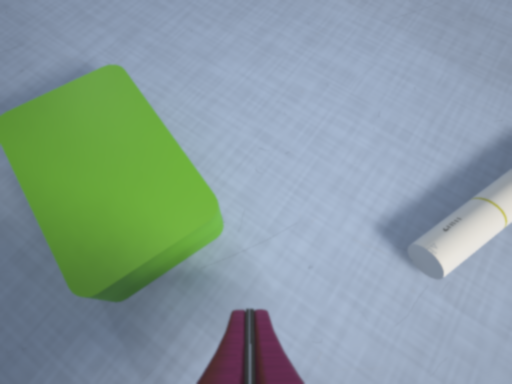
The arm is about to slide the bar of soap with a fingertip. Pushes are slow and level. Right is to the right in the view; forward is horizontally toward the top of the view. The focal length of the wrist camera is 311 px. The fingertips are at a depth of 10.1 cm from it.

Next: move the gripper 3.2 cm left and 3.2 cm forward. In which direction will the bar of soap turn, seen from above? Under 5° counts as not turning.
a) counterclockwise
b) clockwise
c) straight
c
